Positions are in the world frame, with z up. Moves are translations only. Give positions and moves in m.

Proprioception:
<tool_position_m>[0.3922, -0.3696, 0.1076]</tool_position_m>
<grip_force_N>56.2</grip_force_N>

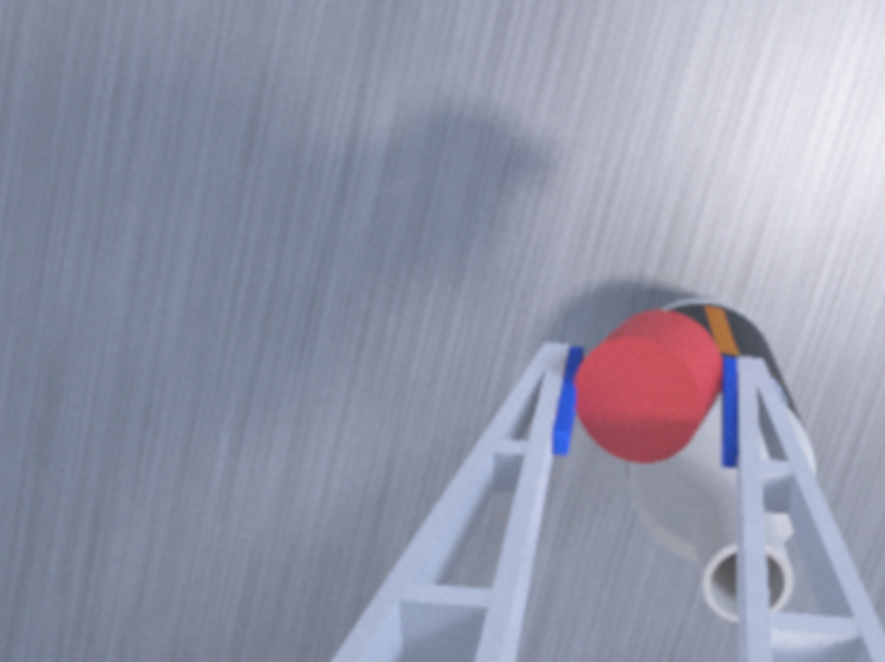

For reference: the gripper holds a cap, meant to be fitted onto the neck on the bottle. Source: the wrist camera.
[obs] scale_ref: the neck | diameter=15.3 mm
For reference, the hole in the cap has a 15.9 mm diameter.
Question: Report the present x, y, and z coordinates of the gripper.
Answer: [0.3922, -0.3696, 0.1076]
